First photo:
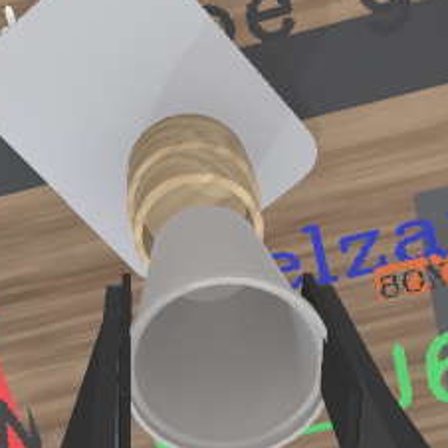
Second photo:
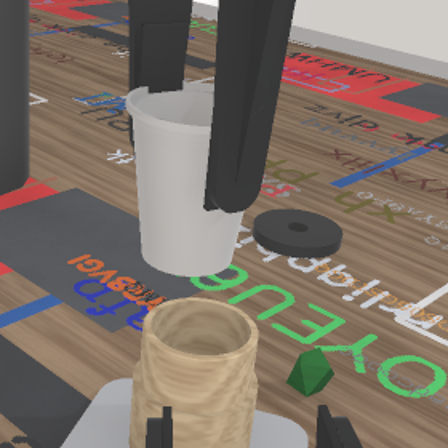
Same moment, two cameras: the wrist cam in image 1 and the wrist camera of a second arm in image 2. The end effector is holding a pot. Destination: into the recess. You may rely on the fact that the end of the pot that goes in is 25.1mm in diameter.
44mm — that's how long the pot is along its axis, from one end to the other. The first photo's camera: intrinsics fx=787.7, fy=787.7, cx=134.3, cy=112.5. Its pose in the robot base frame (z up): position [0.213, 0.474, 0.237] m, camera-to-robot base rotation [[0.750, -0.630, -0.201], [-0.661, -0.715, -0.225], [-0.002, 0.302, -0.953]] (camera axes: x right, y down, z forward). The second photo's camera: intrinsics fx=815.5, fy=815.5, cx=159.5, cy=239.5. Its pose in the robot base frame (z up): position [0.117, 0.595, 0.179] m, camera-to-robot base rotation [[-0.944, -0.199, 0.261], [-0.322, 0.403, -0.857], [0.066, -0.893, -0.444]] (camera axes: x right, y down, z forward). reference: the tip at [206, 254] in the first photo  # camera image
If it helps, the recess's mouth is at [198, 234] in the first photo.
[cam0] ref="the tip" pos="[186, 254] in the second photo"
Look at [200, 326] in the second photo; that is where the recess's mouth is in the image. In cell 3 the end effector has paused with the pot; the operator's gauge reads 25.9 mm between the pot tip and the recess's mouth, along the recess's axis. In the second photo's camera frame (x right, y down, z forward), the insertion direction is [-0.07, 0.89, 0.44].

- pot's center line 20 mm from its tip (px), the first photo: [214, 301]
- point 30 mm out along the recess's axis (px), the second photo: [210, 236]
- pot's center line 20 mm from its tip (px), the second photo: [192, 188]
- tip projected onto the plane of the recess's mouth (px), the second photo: [179, 333]
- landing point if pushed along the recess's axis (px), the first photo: [197, 207]

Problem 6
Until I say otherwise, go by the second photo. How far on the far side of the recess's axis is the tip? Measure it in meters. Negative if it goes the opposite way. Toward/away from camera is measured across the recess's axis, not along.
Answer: -0.0047

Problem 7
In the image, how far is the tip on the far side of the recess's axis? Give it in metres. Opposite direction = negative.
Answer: -0.0047

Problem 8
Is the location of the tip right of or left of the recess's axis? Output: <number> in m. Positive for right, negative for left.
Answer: -0.0061

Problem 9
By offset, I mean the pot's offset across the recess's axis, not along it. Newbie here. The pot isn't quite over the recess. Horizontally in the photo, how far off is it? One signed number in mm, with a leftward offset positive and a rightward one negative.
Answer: +6.1 mm
